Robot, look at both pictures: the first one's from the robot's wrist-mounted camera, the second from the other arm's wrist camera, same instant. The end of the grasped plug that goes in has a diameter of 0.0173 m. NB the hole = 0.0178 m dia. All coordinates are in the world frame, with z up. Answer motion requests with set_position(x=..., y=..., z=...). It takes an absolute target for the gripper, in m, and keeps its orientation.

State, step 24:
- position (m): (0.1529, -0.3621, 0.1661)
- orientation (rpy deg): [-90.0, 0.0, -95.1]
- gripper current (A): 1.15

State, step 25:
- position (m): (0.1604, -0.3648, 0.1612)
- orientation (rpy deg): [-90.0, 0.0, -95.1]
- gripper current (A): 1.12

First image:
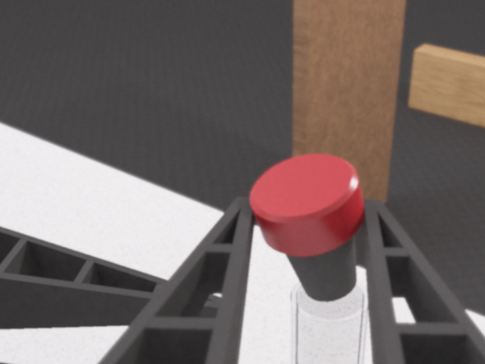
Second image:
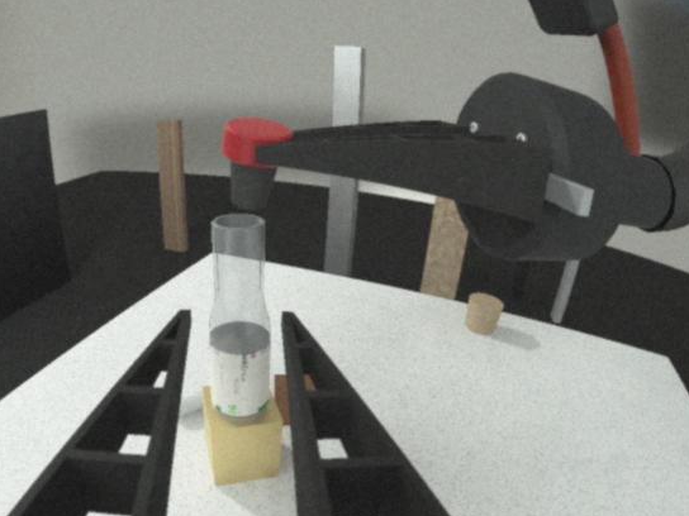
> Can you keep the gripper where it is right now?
set_position(x=0.1604, y=-0.3648, z=0.1612)
